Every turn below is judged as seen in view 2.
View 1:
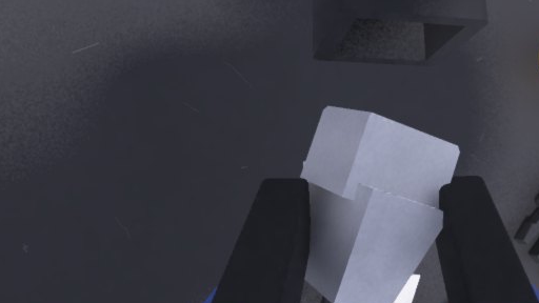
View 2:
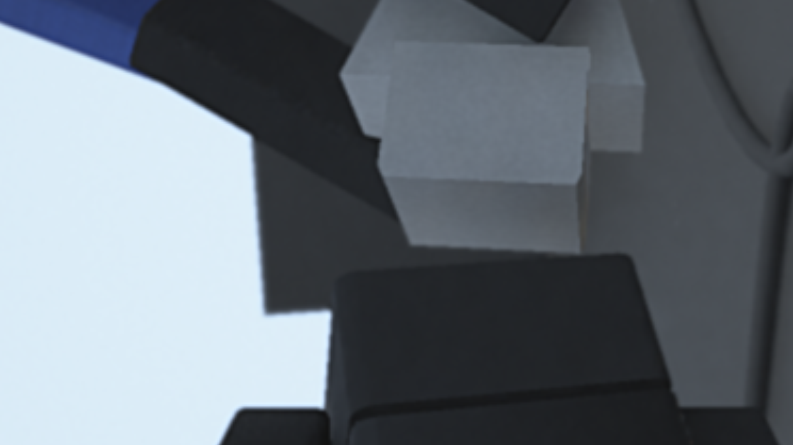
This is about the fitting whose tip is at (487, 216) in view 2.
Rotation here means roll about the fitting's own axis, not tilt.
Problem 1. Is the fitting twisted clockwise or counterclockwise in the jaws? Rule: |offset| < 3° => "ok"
Counterclockwise
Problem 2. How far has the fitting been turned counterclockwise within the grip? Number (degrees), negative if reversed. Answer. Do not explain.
29
